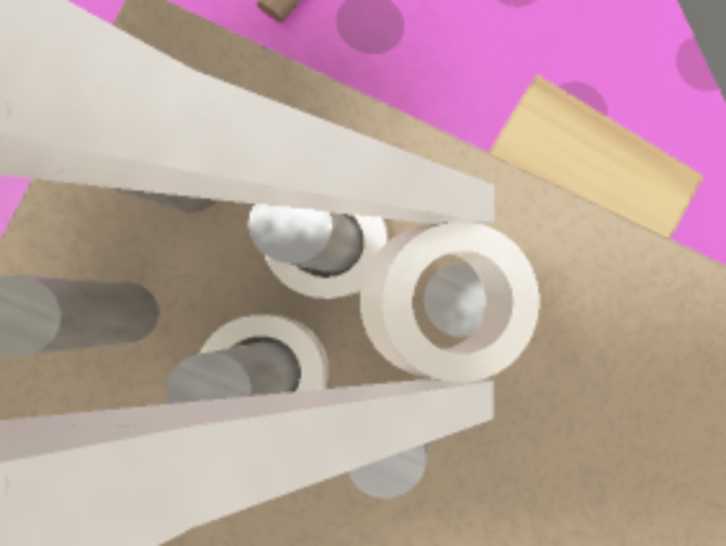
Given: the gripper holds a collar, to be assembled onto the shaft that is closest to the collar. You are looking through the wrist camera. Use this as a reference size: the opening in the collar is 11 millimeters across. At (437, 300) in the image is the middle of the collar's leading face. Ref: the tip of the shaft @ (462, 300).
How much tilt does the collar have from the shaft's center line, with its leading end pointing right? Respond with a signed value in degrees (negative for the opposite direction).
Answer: -21
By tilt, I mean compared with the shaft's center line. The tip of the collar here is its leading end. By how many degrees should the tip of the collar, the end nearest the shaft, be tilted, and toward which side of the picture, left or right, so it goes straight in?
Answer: 21° to the right
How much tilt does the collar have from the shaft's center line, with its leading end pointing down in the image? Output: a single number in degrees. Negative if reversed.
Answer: -1
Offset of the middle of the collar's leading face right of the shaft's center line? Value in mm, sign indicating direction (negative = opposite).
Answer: -3
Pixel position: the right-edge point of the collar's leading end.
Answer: (509, 300)
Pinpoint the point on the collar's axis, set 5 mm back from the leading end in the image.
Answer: (453, 301)
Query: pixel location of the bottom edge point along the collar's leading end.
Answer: (437, 376)
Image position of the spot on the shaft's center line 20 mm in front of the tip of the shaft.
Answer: (462, 299)
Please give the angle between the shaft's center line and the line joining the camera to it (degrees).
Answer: 0°
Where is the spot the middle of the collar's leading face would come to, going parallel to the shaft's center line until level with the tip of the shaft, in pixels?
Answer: (439, 300)
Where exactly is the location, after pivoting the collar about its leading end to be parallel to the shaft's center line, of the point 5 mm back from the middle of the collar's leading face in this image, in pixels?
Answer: (436, 300)
